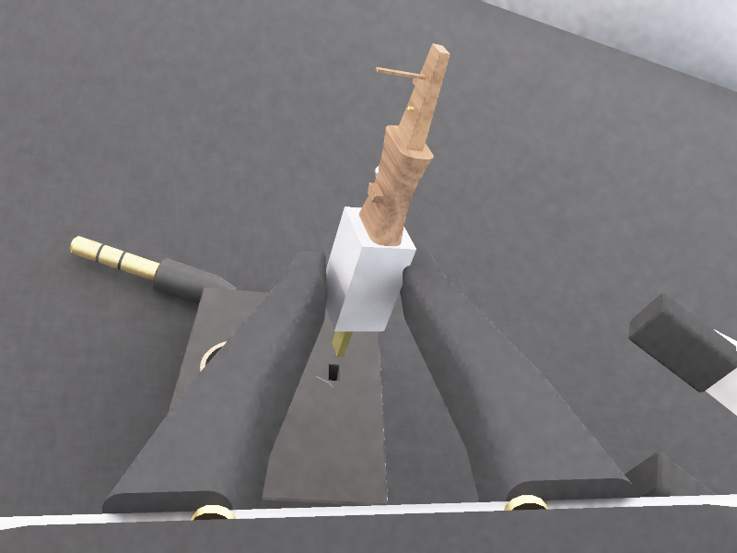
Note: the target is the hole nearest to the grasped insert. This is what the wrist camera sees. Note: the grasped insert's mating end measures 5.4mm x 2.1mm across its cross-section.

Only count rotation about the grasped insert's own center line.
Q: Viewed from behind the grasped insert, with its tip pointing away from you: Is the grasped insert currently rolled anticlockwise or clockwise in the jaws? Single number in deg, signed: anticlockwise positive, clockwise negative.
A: 15
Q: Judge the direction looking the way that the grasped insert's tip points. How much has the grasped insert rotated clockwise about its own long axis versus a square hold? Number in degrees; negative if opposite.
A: -15
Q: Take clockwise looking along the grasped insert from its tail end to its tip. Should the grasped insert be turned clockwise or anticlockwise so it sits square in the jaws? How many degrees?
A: clockwise, 15 deg
